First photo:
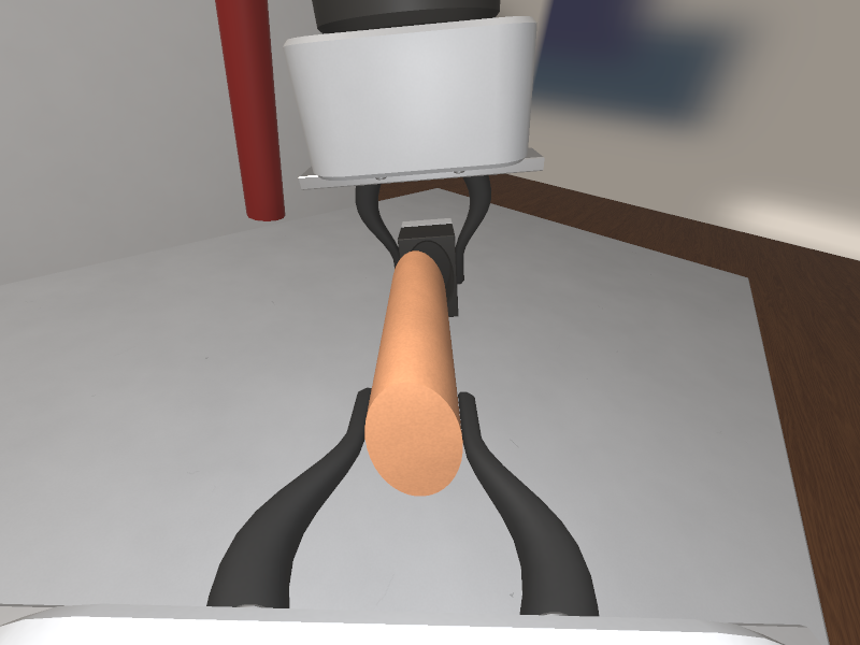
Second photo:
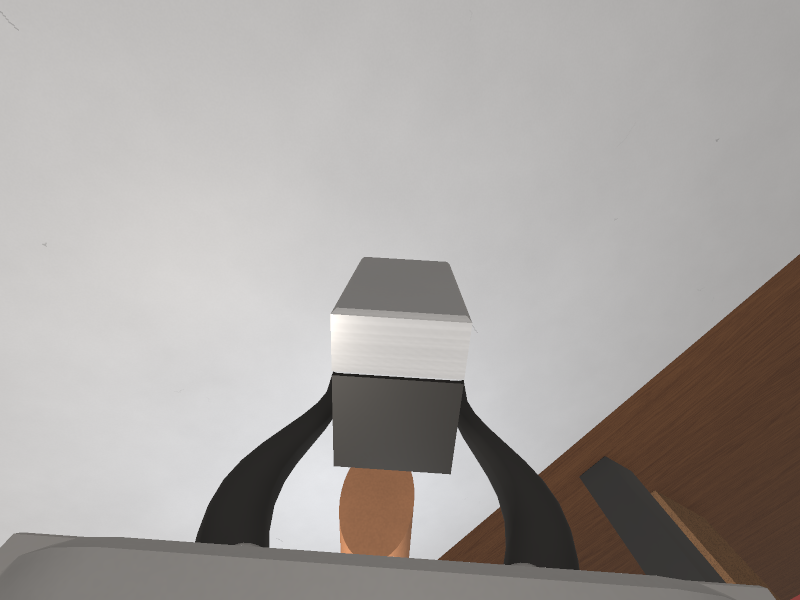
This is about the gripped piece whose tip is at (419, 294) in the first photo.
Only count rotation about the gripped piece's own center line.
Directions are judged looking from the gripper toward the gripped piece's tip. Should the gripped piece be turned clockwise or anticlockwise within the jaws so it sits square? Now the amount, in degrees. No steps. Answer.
clockwise, 9°

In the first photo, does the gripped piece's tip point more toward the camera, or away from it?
away
